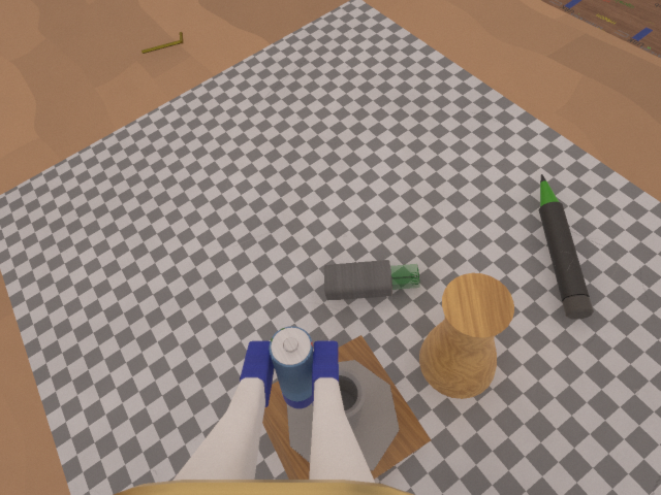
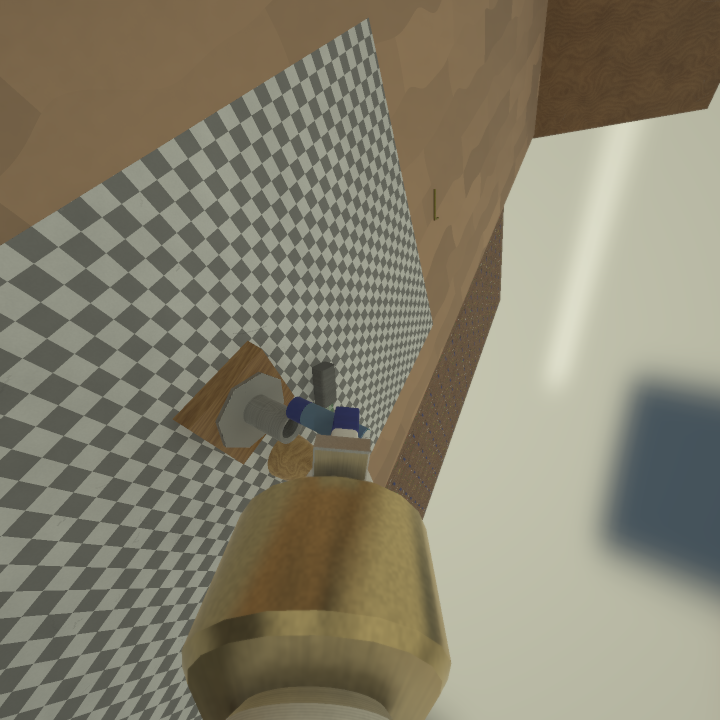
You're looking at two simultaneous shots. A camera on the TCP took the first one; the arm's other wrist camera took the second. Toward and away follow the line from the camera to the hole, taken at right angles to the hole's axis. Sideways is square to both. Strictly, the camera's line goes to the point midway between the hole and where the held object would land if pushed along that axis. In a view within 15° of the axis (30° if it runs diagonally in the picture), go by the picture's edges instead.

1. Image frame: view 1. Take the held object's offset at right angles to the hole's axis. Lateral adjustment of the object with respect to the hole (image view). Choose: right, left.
Right
